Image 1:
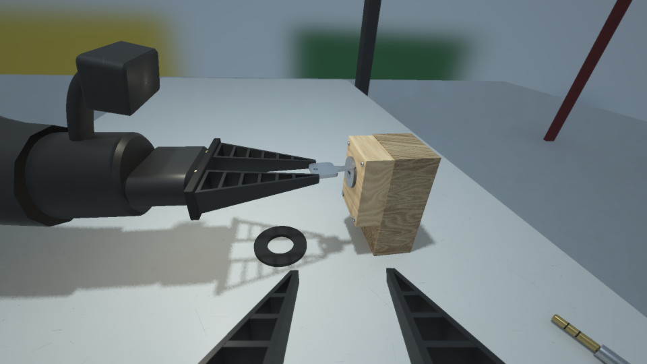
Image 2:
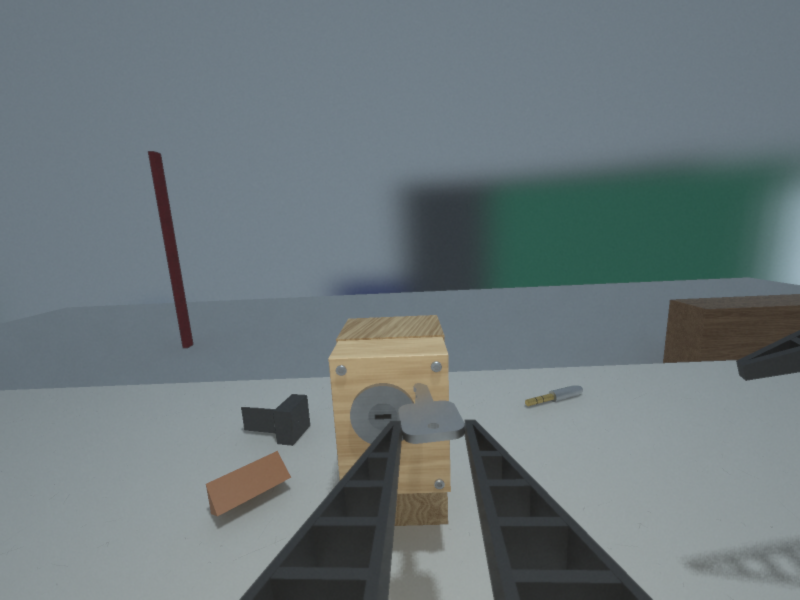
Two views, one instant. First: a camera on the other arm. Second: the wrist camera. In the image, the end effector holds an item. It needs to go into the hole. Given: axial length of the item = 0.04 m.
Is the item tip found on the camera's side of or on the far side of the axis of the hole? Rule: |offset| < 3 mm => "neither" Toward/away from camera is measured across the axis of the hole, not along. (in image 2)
Camera's side
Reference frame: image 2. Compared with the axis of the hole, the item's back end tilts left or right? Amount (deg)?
Right, 6 degrees
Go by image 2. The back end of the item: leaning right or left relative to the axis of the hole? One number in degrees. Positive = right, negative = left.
6
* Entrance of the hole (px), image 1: [348, 172]
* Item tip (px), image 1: [355, 166]
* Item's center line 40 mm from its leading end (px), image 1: [311, 171]
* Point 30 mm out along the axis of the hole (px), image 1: [318, 173]
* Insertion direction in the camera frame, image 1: [0.98, -0.05, 0.17]
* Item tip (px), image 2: [417, 385]
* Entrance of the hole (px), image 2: [383, 416]
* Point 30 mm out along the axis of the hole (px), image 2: [378, 459]
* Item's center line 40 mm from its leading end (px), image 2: [435, 436]
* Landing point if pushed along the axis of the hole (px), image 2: [417, 385]
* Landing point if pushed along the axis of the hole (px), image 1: [355, 166]
